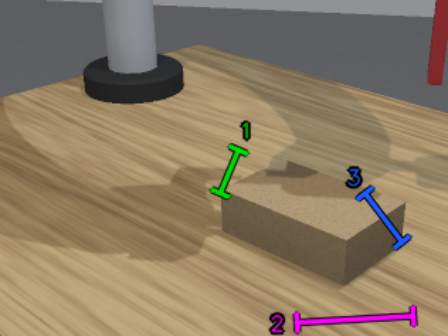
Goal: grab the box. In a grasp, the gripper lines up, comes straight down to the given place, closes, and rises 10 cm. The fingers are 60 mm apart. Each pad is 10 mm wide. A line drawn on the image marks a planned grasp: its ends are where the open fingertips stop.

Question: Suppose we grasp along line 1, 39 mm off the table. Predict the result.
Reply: The fingers miss it, and close on air.
